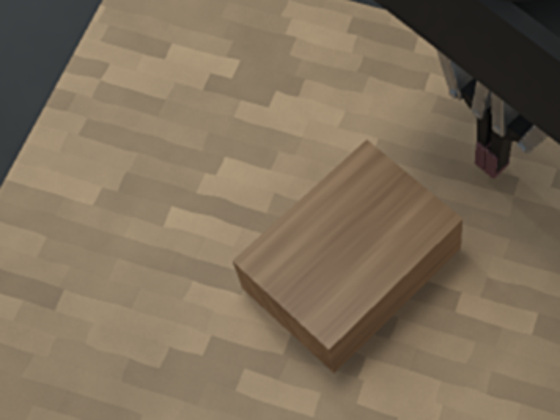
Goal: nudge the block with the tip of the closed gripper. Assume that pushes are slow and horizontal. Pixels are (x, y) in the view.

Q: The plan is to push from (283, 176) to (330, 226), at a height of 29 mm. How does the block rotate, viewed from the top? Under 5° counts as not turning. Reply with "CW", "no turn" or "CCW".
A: no turn
